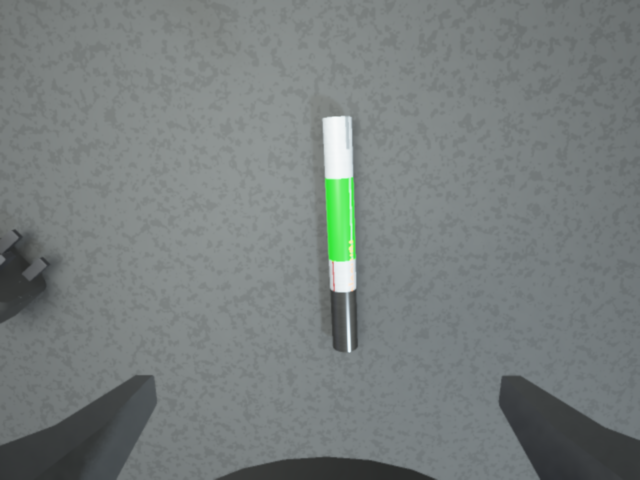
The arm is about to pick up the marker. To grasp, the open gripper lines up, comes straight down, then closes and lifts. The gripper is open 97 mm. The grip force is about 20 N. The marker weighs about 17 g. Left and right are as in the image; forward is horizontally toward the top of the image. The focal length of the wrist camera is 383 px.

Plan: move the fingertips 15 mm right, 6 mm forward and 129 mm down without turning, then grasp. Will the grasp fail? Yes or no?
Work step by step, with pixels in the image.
Open fingertips: [270, 249] and [431, 248]
Their height above the table: 7 mm
Way in: clear.
The fingers overlap it by 9 mm from their tips.
Width at the pads: 15 mm
Once gripped, the pads press on it head-on.
Weight: about 17 g
Center of mass: [341, 240], 6 mm horizontally from the middle of where it's gripped
The pads can hold that.
Answer: No

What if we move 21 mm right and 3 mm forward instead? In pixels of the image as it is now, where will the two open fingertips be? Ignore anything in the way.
[230, 379] and [578, 380]

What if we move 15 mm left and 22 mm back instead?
[113, 453] and [440, 454]
